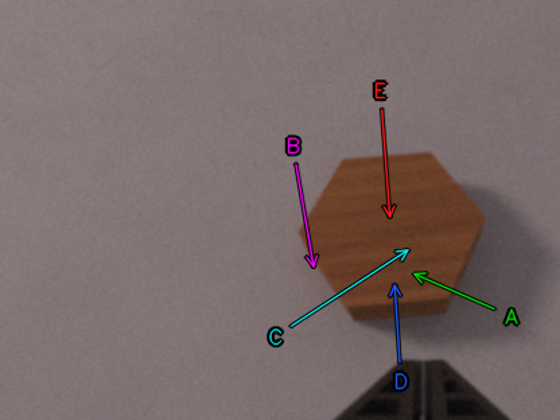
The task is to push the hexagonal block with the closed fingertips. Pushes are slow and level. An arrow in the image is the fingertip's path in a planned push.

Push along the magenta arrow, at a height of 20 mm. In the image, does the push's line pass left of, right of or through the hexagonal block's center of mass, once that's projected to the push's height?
Left of it

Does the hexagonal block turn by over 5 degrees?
Yes
